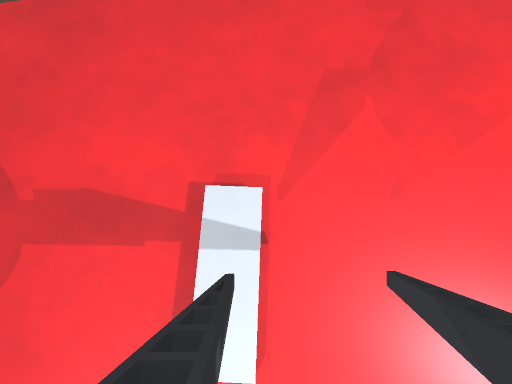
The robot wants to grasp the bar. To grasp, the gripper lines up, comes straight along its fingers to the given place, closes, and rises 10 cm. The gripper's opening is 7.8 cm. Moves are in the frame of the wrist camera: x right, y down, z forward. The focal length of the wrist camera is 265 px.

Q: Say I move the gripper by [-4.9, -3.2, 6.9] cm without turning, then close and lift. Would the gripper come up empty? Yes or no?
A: No
